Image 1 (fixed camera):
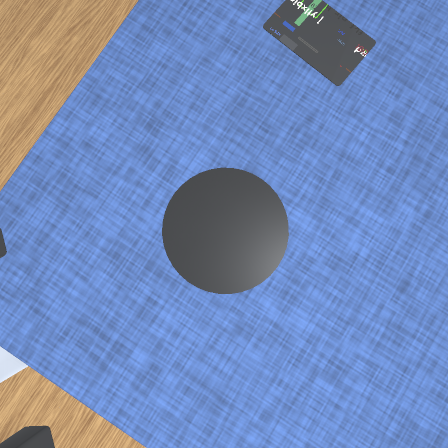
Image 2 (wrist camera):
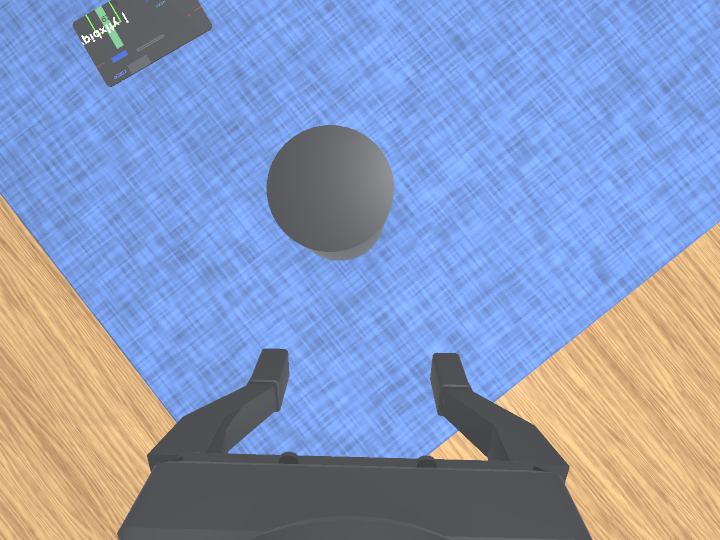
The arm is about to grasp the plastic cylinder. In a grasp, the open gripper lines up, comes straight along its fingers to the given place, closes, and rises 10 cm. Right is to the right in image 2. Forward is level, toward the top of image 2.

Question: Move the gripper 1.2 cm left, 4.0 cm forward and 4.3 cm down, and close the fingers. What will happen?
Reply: The fingers miss it, and close on air.

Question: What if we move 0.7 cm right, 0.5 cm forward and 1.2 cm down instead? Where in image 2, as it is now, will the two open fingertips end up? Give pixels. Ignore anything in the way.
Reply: (311, 345) and (443, 348)

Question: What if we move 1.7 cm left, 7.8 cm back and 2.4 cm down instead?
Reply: (259, 529) and (384, 533)

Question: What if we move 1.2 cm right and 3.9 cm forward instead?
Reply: (320, 263) and (462, 266)

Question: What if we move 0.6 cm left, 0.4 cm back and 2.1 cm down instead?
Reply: (283, 362) and (409, 365)
